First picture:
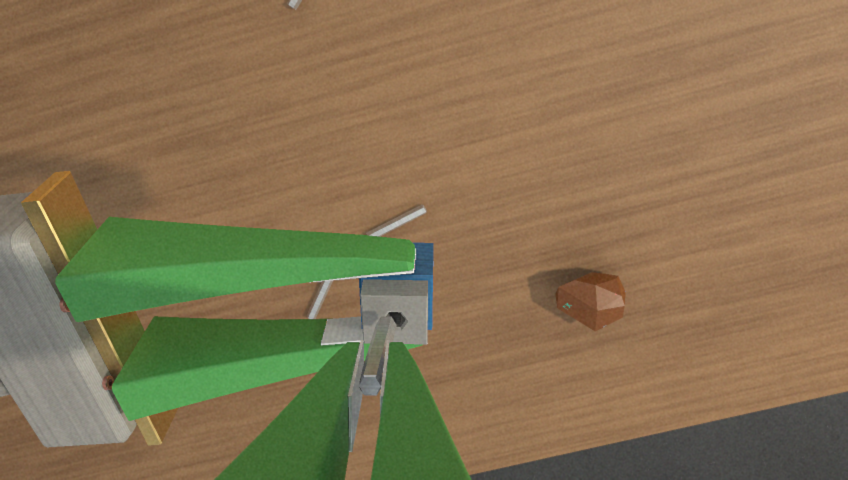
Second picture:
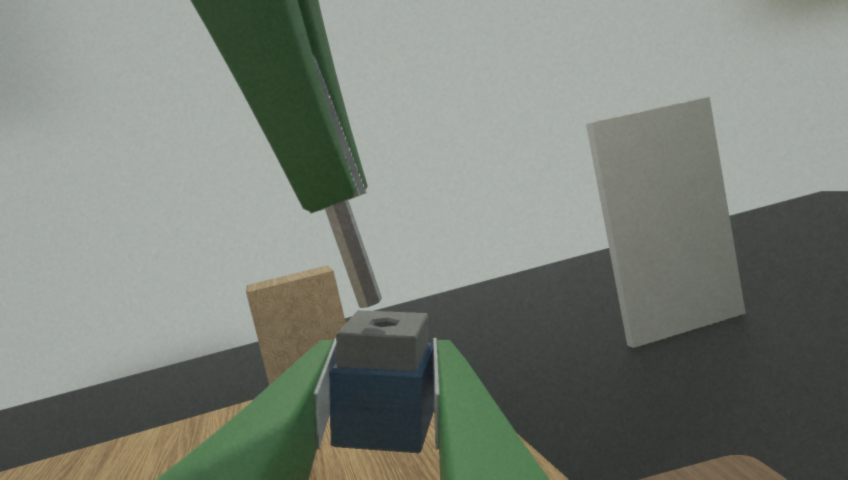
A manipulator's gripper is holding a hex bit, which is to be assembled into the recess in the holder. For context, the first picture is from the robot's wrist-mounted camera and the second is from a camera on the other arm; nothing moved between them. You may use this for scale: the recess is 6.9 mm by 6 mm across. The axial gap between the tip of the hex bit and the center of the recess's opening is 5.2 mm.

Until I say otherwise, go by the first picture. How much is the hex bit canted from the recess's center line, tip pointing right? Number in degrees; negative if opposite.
3

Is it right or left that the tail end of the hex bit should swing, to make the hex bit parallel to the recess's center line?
right

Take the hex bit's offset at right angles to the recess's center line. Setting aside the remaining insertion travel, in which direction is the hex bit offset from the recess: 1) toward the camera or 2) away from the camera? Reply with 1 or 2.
1

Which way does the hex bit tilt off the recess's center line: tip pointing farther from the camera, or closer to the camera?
farther

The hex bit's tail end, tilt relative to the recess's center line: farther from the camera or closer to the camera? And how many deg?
18° closer

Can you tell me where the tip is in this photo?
[386, 324]

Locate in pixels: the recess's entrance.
[394, 321]

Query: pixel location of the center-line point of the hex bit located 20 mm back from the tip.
[379, 351]

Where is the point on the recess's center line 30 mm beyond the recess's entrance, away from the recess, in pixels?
[388, 391]

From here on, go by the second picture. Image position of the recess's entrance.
[384, 322]

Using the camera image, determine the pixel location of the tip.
[371, 304]

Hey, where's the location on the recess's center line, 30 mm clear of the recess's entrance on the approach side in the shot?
[383, 203]

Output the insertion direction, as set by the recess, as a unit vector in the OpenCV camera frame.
[0.00, 0.99, 0.17]

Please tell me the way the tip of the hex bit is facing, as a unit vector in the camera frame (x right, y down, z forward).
[0.31, 0.94, 0.14]

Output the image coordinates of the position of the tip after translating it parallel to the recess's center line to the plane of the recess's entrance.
[371, 324]

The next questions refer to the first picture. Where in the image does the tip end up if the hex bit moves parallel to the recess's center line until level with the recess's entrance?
[387, 313]
